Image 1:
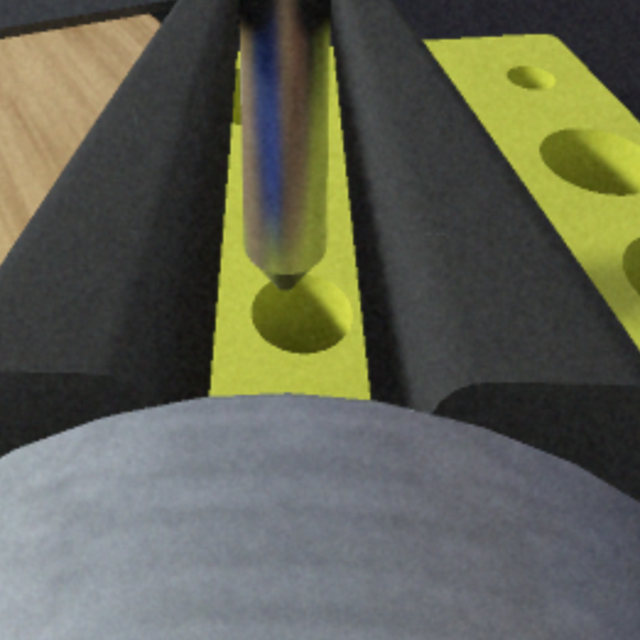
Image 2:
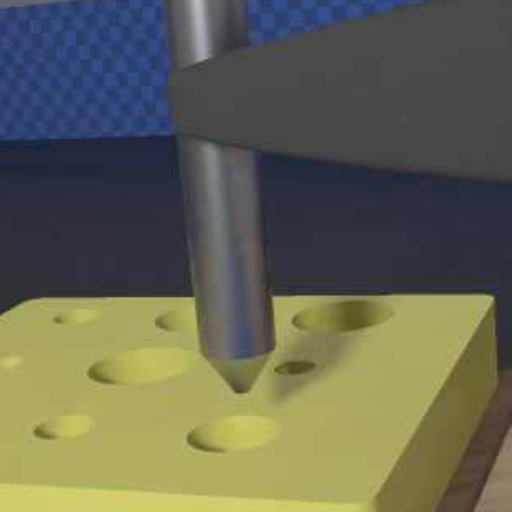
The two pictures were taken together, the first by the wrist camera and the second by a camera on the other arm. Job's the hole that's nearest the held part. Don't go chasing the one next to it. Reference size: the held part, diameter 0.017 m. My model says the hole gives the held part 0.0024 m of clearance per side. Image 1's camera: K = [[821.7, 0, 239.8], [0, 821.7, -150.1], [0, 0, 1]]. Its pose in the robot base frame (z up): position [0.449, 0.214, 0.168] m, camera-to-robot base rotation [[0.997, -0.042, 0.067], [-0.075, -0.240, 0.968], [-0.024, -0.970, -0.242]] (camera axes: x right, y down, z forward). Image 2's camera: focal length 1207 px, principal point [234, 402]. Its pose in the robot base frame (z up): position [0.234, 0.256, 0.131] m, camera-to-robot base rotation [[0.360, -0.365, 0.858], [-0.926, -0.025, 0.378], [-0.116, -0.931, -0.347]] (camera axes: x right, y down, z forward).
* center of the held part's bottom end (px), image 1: [284, 284]
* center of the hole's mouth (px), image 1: [301, 311]
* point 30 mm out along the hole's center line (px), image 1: [300, 191]
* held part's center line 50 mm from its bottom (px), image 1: [284, 67]
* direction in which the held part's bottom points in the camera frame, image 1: [0.01, 0.96, 0.26]
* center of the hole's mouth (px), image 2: [233, 433]
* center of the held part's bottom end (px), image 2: [242, 390]
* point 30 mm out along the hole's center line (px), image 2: [217, 308]
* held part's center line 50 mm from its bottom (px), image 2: [220, 165]
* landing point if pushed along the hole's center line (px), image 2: [248, 441]
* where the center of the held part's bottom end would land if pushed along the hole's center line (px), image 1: [285, 332]
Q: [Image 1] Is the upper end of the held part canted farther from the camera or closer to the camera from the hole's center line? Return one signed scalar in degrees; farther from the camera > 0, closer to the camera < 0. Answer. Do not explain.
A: -1
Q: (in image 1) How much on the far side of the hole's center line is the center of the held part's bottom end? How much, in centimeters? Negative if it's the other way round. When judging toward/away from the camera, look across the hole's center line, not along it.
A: -0.58
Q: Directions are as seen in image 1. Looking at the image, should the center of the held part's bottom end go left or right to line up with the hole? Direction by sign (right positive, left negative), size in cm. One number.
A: 0.35
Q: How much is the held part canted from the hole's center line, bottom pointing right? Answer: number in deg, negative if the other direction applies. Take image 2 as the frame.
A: -1
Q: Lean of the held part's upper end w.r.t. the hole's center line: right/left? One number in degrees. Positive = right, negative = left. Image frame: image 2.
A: 1
